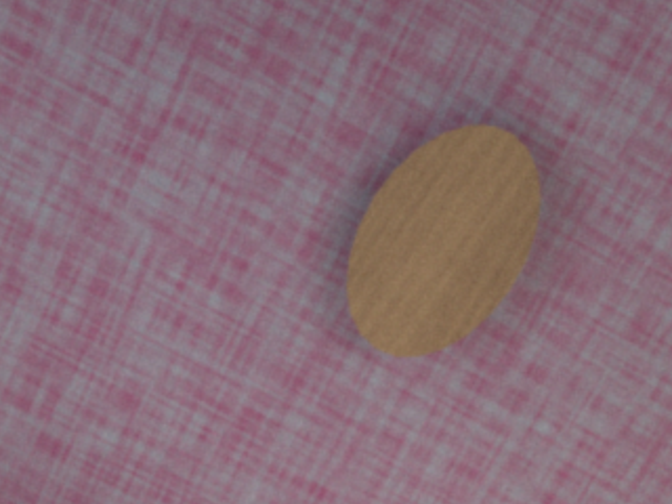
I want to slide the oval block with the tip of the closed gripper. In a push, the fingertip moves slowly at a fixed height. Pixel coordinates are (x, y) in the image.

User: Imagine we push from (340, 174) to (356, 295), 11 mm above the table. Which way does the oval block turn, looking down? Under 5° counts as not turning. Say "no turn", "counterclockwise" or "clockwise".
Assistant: counterclockwise
